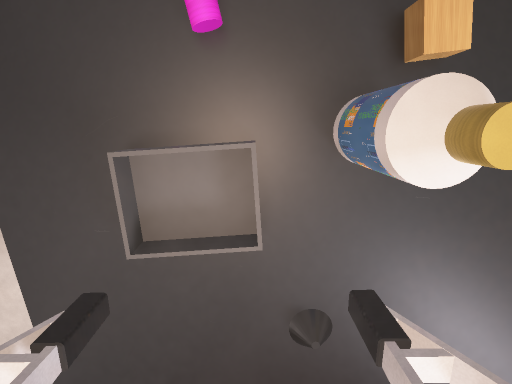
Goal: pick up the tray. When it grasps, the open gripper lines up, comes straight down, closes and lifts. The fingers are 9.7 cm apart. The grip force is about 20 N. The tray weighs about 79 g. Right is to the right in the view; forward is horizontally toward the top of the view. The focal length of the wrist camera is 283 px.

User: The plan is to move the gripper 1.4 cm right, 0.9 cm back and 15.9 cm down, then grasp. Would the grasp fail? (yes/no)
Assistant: no
